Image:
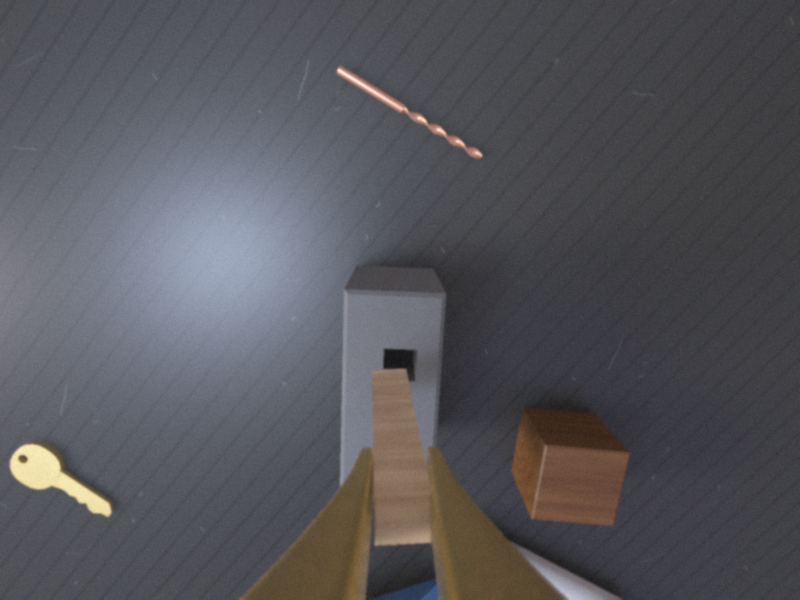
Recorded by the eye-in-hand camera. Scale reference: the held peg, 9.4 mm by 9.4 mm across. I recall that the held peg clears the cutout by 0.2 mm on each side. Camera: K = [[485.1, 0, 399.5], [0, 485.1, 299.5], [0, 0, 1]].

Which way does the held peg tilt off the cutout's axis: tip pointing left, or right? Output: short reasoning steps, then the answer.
Tip at [389, 385]
50 mm back along its center line: [400, 495]
If it were straight, that would be at [386, 495]
The difference has a component of 14.3 px right
At about 5.69 px/mm, that's 14.3 / 5.69 = 2.5 mm
Its back end leans asin(2.5 / 50) = 3° that way, so its tip points left
Answer: Left

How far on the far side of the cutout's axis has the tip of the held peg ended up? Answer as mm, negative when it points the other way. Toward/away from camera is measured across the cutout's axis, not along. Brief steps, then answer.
Tip at [389, 385], cutout at [399, 365]
Gap along the axis ≈ 7.2 mm
Pushed straight in, it lands at [389, 375]
Its miss has a component of 10.4 px away from the camera
Scale that way ≈ 3.26 px/mm
Offset = 10.4 / 3.26 = 3.2 mm
Answer: 3.2

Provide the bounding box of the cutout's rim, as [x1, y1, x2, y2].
[382, 348, 417, 381]

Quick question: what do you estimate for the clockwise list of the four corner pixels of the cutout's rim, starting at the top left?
[383, 348], [417, 349], [415, 381], [382, 380]

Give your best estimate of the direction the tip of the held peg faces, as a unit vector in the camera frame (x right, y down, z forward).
[-0.06, -0.22, 0.97]
